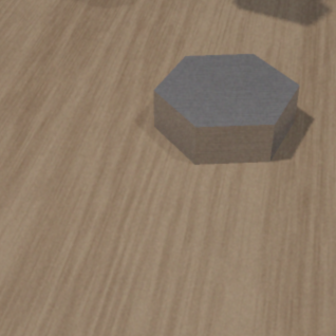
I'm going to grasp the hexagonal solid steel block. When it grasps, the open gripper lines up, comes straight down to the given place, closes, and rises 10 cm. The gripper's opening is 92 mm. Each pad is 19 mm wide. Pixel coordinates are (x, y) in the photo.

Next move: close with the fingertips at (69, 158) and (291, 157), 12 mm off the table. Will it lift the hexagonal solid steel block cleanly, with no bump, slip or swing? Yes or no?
No
